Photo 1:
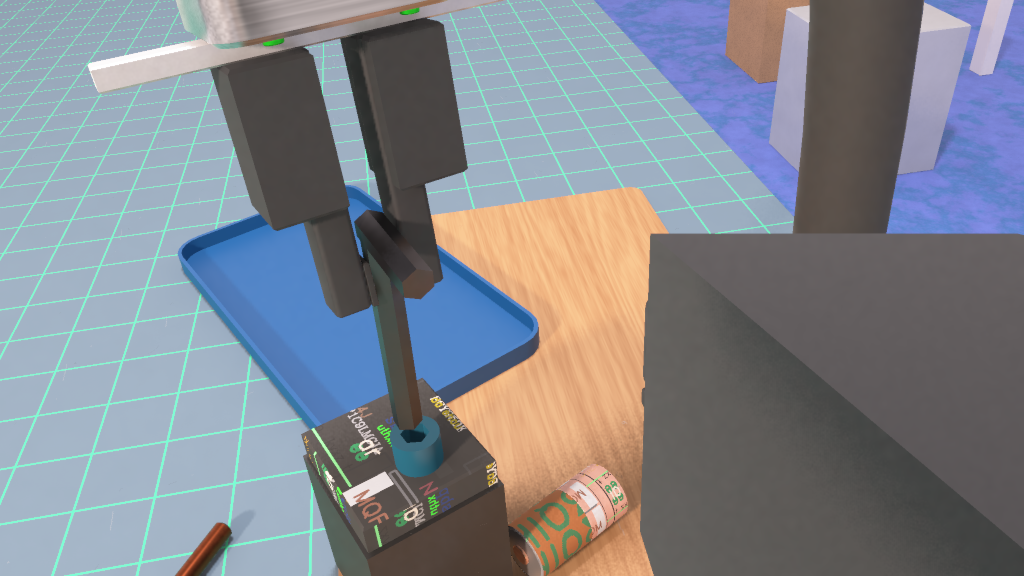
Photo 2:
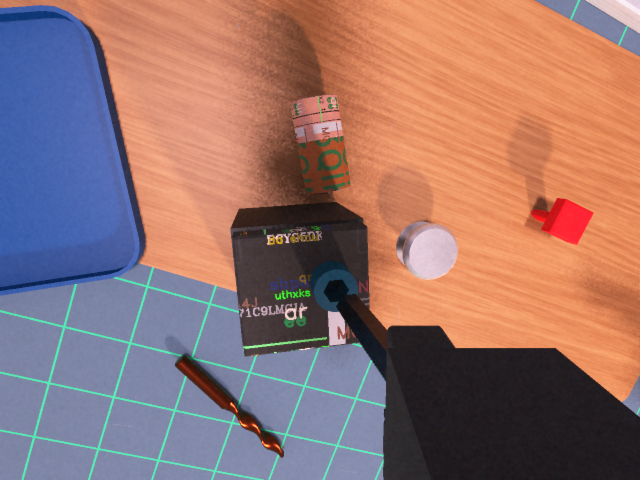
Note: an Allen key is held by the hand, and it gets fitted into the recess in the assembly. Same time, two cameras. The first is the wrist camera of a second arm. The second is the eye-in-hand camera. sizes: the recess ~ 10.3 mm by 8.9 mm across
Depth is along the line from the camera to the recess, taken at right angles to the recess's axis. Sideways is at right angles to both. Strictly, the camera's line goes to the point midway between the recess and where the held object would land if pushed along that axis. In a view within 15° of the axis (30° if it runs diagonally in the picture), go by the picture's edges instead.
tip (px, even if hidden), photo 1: [408, 421]
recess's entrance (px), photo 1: [414, 433]
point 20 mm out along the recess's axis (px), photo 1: [407, 391]
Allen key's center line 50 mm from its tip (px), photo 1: [389, 309]
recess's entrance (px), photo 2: [336, 290]
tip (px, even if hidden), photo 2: [348, 304]
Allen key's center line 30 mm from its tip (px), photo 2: [376, 340]
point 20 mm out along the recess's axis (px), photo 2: [346, 309]
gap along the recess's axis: 9.6 mm
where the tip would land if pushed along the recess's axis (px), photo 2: [343, 296]
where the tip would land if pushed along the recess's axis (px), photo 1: [412, 440]
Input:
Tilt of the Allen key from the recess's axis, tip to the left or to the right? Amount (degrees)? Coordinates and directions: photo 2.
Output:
left, 3°
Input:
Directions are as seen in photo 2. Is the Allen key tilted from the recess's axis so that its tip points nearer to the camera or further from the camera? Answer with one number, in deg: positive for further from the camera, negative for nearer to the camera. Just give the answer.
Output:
-2
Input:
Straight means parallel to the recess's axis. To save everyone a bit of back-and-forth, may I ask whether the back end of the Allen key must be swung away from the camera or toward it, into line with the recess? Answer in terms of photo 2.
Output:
Toward
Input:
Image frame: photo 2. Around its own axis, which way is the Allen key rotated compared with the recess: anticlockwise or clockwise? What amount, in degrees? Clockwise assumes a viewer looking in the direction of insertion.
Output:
clockwise, 3°
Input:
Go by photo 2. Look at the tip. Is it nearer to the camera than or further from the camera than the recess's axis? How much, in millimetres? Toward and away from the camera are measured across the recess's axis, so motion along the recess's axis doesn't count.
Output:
further, 3.4 mm
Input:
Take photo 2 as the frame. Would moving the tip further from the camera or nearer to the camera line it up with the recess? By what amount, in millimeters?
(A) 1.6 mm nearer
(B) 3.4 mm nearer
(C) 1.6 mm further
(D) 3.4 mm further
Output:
B
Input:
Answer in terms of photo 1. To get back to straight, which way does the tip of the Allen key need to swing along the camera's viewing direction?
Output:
Toward the camera
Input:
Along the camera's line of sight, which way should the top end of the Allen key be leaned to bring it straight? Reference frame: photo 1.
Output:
Away from the camera
